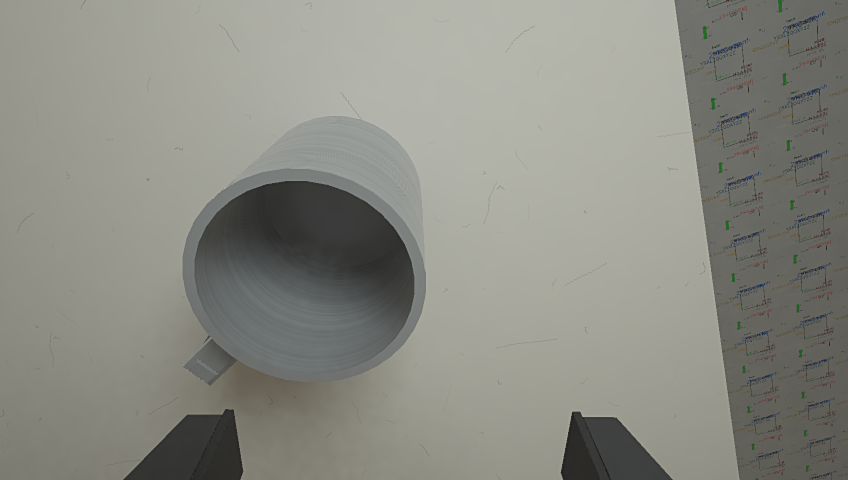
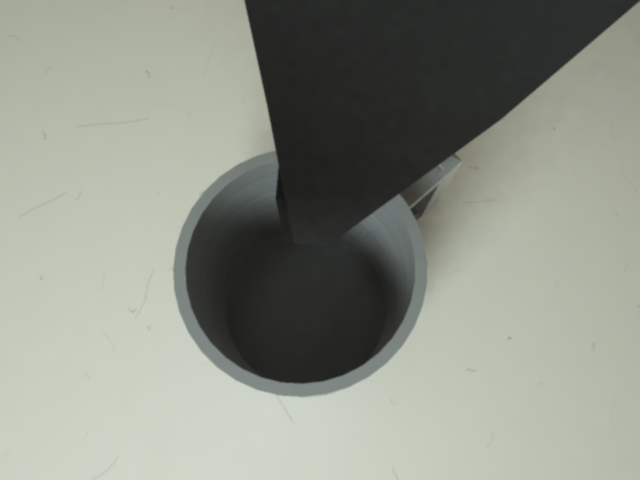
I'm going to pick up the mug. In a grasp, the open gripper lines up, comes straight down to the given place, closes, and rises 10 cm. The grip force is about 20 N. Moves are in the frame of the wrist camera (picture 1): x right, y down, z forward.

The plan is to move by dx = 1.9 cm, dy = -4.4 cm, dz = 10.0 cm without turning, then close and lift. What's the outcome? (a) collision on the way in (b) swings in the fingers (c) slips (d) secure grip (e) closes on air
d
